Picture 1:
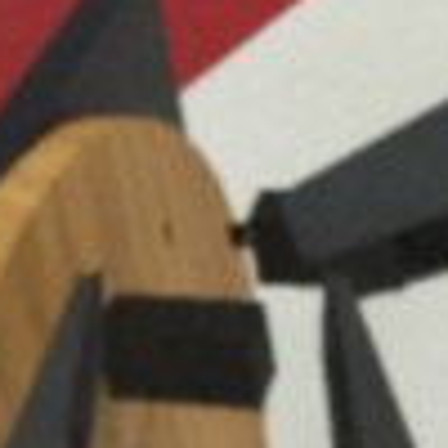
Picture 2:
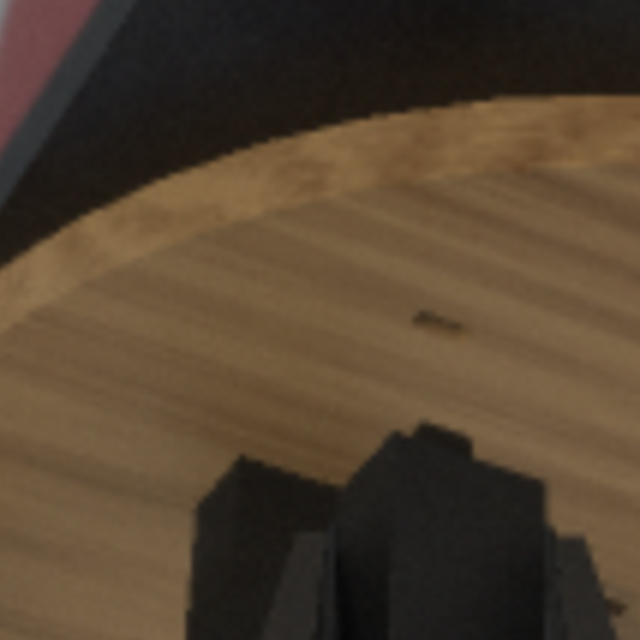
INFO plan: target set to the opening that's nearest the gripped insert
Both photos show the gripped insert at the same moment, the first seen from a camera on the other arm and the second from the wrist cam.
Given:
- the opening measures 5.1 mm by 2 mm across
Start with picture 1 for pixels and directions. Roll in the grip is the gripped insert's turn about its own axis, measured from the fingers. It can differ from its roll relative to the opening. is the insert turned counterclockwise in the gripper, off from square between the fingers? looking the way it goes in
no
